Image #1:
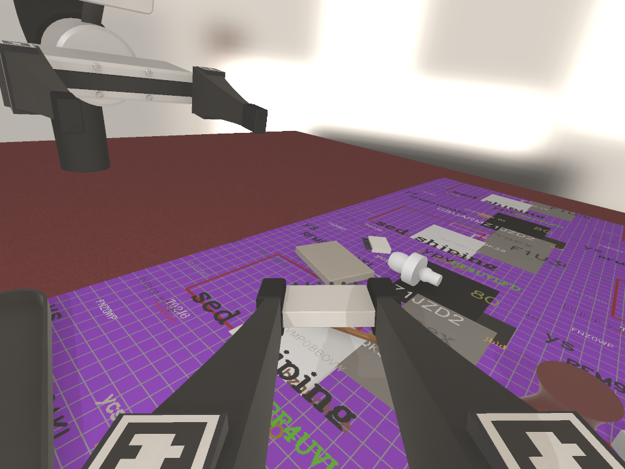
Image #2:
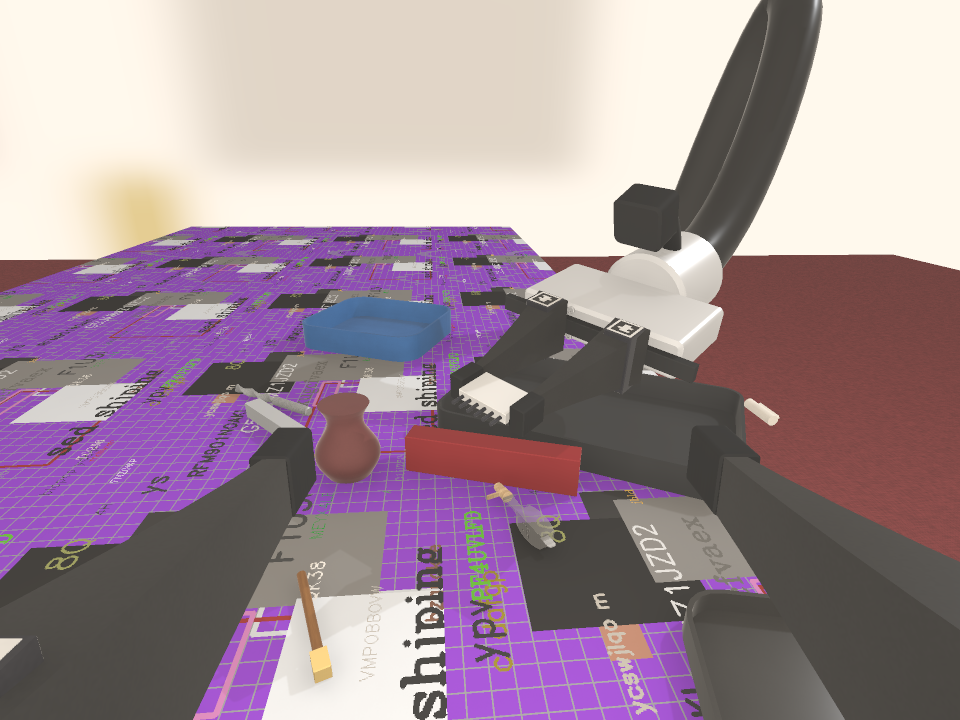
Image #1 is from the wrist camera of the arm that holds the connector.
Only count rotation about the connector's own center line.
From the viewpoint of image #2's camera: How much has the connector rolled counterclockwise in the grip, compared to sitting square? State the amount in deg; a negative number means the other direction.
0
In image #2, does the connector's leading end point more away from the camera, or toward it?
Toward
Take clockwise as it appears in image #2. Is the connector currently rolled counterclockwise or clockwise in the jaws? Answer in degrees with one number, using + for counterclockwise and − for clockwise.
0
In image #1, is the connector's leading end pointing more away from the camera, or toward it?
Away
